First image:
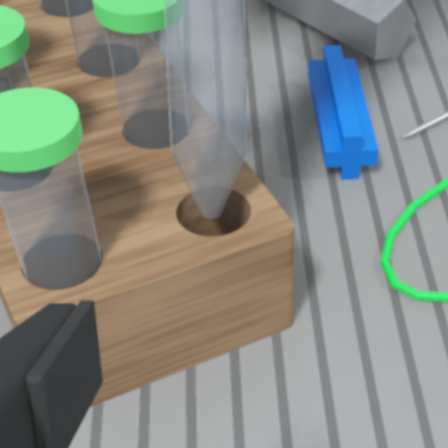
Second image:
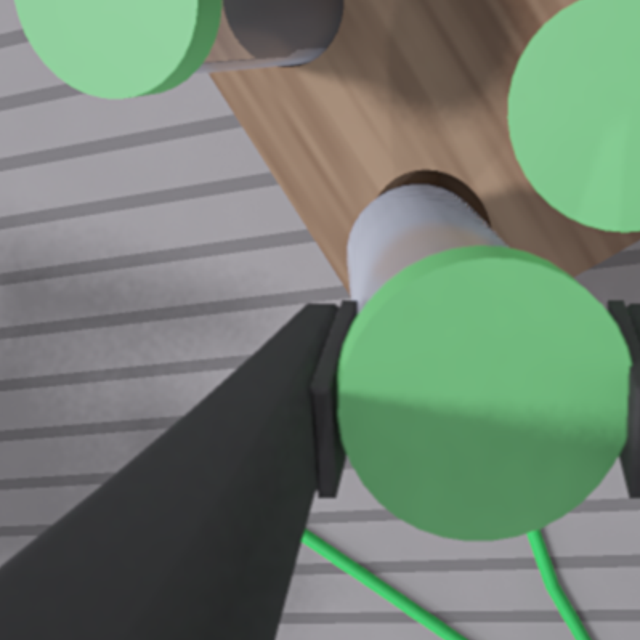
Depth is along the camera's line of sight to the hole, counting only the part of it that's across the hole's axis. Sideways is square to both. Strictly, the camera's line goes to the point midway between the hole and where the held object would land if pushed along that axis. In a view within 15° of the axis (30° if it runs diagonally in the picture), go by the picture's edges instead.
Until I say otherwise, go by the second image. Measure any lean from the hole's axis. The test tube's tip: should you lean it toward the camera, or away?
toward
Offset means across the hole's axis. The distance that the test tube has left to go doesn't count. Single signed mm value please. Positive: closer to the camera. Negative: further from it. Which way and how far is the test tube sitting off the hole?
-3.3
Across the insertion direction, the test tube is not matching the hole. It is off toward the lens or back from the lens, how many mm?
Back from the lens, 3.3 mm.
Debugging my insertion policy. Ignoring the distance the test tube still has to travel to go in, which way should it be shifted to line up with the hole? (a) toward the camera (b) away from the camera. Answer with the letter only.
a
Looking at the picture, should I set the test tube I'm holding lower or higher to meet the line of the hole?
lower
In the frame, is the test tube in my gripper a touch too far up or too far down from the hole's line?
up
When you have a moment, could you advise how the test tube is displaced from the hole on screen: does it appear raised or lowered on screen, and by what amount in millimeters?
Raised, 2.3 mm
